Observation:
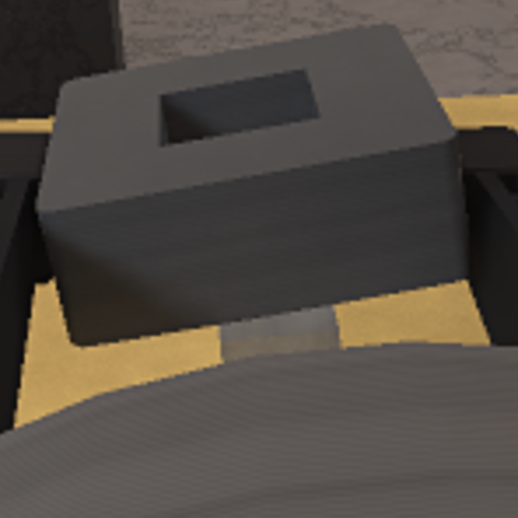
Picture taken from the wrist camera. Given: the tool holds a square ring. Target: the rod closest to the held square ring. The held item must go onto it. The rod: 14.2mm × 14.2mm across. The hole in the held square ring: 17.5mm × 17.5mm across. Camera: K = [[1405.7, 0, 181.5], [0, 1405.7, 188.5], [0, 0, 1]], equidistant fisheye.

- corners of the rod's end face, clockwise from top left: [215, 288], [327, 278], [339, 330], [219, 341]
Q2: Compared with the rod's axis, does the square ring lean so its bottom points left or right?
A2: right
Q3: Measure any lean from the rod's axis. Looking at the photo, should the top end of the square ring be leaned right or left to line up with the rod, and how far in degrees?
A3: Right, 6°
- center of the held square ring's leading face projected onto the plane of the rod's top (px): [265, 324]
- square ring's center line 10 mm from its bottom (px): [244, 152]
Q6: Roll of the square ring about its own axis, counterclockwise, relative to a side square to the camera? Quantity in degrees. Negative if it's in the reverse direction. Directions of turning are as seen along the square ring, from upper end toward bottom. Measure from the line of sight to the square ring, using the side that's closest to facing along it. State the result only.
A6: -1
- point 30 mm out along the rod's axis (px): [259, 74]
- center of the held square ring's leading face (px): [259, 231]
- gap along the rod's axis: 12 mm
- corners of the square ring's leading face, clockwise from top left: [87, 193], [409, 136], [476, 280], [68, 351]
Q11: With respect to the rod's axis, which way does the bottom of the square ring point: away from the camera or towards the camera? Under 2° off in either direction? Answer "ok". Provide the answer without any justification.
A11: ok
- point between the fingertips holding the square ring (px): [246, 181]
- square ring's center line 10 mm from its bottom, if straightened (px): [253, 151]
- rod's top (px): [275, 308]
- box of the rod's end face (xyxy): [215, 278, 339, 341]
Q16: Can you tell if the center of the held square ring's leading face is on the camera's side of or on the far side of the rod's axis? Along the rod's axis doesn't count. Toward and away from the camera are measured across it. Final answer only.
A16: camera's side
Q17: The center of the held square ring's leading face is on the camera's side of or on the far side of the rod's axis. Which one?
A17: camera's side
